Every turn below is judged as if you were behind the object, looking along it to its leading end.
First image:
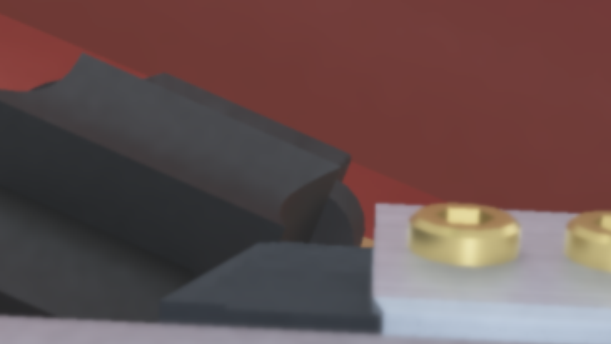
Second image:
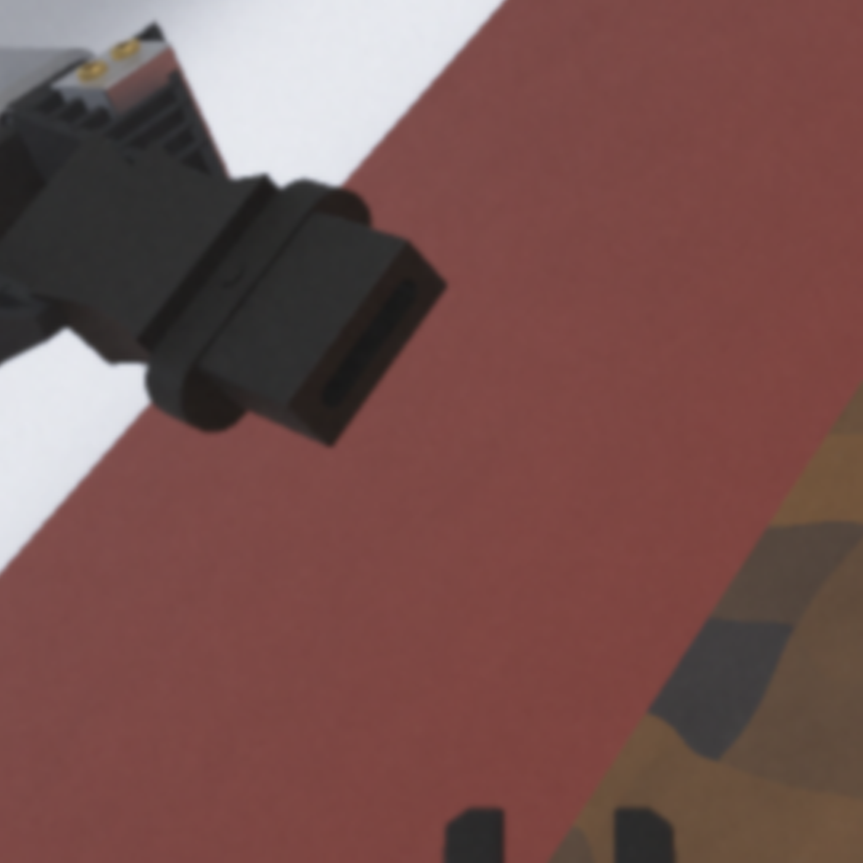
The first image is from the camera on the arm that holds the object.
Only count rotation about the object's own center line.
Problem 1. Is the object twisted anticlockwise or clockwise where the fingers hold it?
clockwise
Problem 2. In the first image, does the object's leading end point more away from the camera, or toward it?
away
